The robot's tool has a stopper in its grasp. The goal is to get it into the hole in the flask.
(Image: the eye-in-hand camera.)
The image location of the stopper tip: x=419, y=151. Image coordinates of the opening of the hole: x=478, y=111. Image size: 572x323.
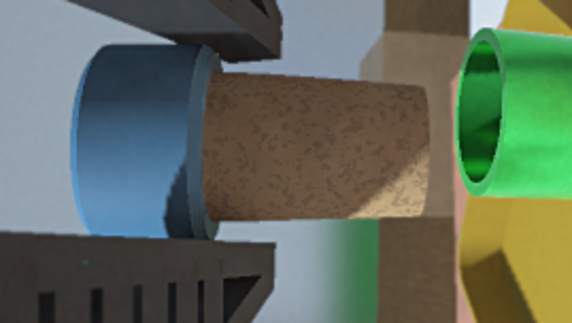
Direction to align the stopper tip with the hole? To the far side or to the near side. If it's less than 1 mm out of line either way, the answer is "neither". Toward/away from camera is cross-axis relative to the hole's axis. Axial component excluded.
far side

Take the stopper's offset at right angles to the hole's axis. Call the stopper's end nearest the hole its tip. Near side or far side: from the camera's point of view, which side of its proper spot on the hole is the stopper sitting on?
Near side

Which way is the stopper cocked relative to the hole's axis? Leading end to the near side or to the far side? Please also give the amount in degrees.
near side, 5.6°

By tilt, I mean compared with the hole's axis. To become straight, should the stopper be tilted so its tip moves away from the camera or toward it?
It should be tilted so its tip moves away from the camera.

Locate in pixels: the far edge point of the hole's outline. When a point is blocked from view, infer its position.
x=458, y=112

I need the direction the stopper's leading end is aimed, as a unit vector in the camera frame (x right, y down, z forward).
[0.99, 0.02, 0.10]

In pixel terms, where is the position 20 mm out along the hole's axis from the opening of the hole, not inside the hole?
x=301, y=103

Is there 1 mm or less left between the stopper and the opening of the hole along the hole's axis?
no

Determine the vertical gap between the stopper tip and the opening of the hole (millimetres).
7.8 mm

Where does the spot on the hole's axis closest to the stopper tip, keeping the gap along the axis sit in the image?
x=411, y=108

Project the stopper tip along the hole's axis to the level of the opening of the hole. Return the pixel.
x=490, y=154
